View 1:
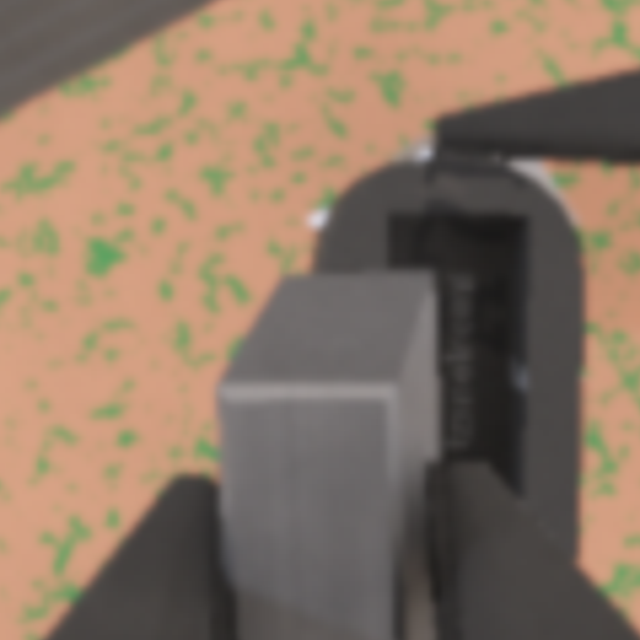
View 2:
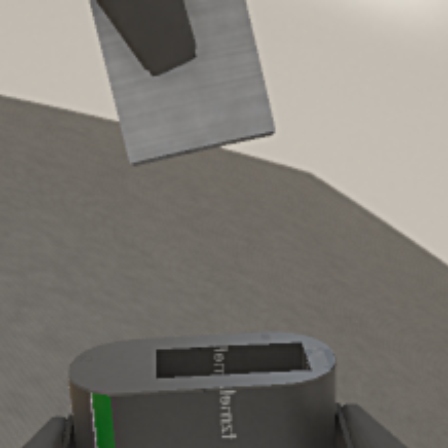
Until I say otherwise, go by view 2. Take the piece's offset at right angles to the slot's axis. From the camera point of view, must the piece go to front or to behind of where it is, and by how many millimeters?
To front, 8 mm
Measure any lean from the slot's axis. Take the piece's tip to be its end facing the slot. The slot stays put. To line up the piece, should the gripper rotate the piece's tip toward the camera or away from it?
Rotate the tip 8° away from the camera.
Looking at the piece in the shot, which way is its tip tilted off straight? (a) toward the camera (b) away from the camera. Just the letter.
a
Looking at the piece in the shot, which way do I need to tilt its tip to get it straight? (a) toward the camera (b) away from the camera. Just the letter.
b
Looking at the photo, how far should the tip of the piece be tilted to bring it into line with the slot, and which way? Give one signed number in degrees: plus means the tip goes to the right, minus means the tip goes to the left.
-10°
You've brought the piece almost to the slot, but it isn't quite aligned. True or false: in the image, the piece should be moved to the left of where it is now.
False
